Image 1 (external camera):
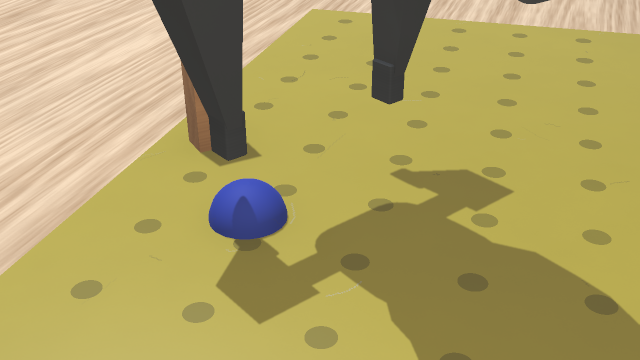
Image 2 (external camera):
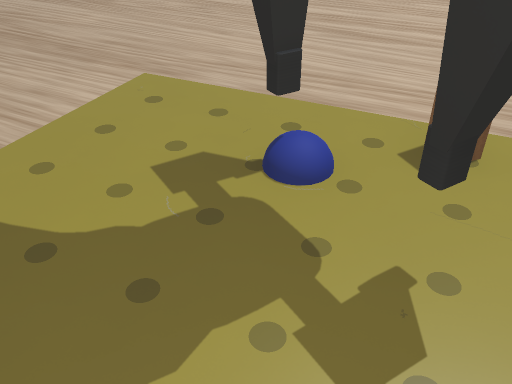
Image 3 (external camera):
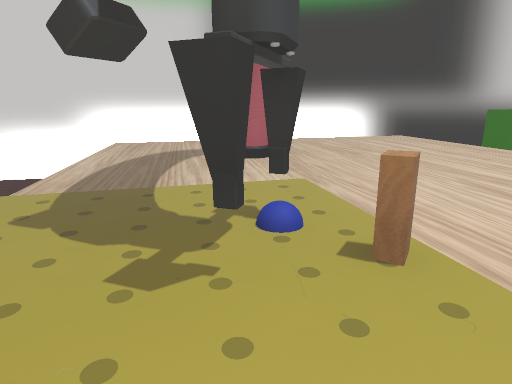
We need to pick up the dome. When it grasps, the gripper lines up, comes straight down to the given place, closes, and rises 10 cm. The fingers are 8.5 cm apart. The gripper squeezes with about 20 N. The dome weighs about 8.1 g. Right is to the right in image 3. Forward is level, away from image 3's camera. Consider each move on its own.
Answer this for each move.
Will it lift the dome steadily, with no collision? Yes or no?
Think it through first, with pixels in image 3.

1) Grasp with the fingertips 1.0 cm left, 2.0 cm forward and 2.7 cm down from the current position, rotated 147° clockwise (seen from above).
Open fingertips: (235, 200) and (259, 236)
Their height above the table: 1.2 cm
Way in: clear.
Between the pads: nothing. They close 0.9 cm to the side of it.
Answer: No

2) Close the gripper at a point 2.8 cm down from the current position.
Open fingertips: (234, 250) and (276, 208)
Their height above the table: 1.1 cm
Way in: a finger hits the dome at (281, 201).
Answer: No
